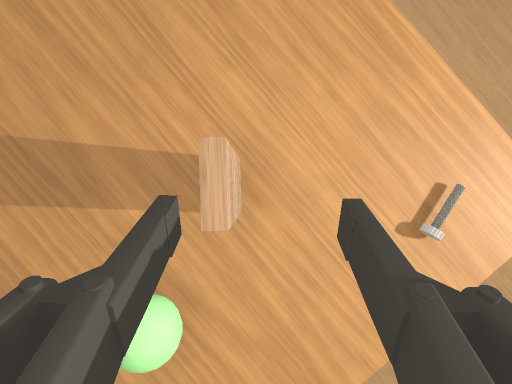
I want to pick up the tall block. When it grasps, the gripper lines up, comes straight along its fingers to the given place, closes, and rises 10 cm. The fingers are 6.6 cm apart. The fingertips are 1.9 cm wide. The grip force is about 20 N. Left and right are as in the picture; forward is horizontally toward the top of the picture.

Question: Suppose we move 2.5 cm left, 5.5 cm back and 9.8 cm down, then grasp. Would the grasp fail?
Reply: Yes.

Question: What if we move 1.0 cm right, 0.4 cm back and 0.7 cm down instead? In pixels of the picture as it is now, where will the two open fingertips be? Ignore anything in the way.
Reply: [206, 224] and [357, 227]
